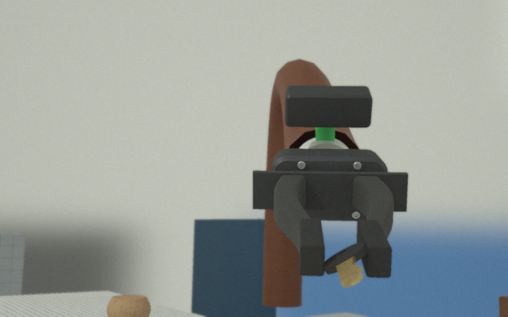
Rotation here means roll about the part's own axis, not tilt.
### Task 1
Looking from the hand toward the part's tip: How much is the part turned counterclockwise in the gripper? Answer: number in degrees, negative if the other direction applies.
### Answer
-31
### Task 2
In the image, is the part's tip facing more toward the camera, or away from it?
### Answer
toward
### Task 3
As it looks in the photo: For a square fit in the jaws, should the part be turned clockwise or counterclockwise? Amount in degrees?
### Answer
31 degrees clockwise
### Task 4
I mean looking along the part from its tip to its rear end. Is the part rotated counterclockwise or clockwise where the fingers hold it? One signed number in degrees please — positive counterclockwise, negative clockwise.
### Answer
31
